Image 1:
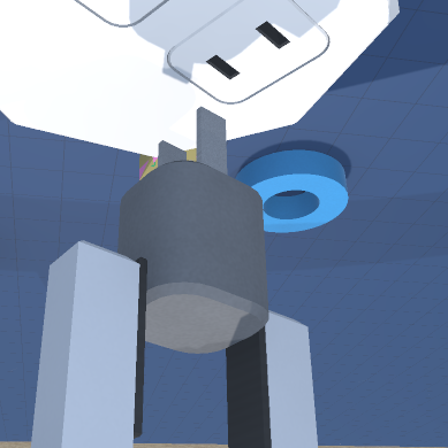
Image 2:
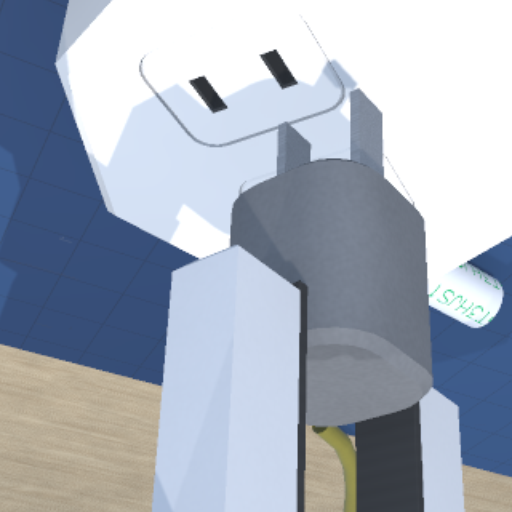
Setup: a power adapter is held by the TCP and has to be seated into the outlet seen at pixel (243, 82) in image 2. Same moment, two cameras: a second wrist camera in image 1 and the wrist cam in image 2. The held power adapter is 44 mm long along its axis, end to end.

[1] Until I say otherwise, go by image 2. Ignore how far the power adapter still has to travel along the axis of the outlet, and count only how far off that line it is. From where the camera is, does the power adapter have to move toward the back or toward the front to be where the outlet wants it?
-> back
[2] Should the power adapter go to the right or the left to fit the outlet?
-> It should go to the left.
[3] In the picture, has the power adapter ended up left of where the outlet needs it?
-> No
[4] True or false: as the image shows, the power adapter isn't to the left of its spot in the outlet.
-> True
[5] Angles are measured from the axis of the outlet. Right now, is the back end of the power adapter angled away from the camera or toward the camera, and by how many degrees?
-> Away from the camera, 4 degrees
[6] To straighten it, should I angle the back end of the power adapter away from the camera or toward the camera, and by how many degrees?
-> Toward the camera, 4 degrees
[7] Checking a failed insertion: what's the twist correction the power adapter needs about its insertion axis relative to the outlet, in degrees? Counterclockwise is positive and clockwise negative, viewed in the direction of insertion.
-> -9°
